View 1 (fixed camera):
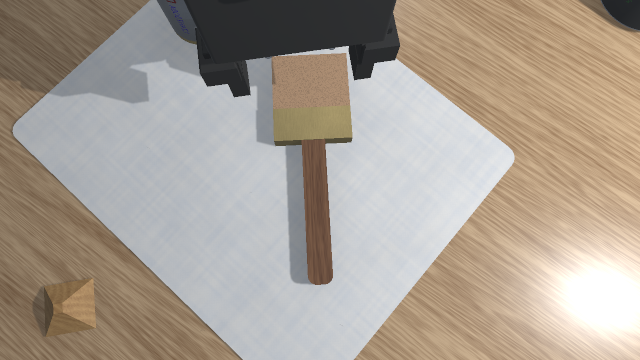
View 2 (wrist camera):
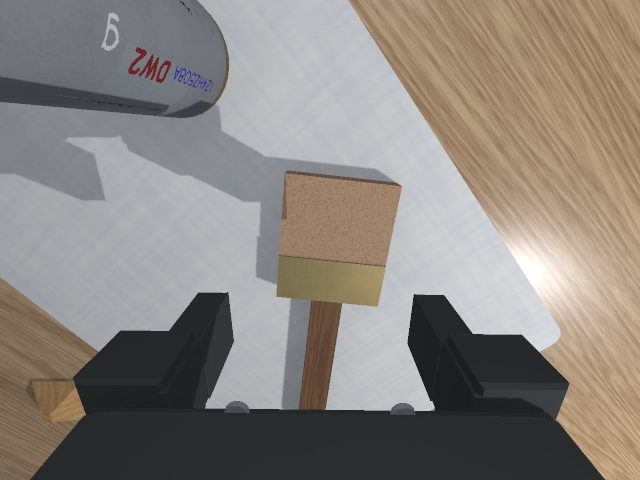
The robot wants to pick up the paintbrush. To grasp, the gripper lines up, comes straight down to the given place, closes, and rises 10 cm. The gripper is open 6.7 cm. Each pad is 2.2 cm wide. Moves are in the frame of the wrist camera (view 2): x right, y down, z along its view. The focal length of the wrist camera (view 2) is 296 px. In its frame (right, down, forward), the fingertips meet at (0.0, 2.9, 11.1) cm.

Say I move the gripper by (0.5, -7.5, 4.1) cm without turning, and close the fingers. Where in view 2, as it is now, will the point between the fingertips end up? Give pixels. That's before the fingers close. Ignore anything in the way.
(329, 150)

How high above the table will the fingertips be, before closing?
0.5 cm

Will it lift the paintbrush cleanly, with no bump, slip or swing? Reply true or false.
false

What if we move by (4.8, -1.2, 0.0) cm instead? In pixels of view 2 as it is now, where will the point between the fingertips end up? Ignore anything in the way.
(447, 285)

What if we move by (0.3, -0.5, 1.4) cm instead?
(327, 298)
